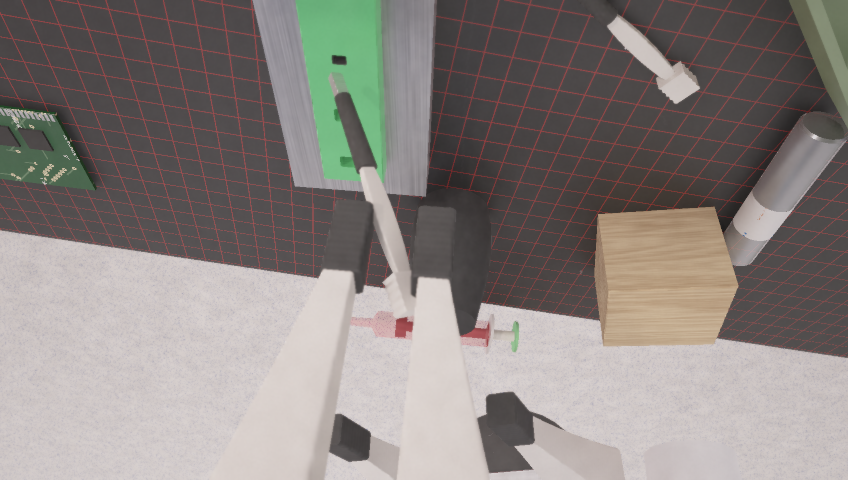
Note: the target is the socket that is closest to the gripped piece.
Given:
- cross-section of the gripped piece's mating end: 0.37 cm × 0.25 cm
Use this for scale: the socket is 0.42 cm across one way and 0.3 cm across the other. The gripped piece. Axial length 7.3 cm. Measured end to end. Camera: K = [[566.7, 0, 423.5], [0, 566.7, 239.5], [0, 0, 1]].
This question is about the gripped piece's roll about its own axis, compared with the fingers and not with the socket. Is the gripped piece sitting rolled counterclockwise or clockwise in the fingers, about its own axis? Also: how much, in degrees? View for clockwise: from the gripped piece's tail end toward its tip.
clockwise, 32°

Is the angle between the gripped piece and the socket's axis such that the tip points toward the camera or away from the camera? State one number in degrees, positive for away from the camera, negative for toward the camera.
-8

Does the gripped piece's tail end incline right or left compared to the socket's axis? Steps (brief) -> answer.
Tip at (334, 74)
50 mm back along its center line: (387, 227)
If it were straight, that would be at (297, 206)
The difference has a component of 94.9 px right
At about 4.09 px/mm, that's 94.9 / 4.09 = 23.2 mm
Its tail end leans asin(23.2 / 50) = 28° that way, so its tip points left
So: right

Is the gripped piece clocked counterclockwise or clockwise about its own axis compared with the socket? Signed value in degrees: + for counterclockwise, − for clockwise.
-29

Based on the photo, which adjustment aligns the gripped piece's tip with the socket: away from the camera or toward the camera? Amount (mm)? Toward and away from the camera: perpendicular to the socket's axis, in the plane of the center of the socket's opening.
away, 0.1 mm

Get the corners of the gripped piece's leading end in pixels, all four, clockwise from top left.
(331, 71), (341, 73), (338, 77), (328, 76)

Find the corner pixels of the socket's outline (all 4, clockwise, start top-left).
(331, 55), (345, 56), (346, 65), (332, 64)

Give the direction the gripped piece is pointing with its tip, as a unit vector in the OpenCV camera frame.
[-0.32, -0.89, 0.33]

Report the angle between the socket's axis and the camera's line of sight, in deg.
37°

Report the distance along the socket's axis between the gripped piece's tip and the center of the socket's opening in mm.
7.2 mm

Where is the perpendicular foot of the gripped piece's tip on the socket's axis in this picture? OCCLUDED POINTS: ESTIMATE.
(334, 75)

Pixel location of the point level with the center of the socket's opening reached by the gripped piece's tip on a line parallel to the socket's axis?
(339, 59)
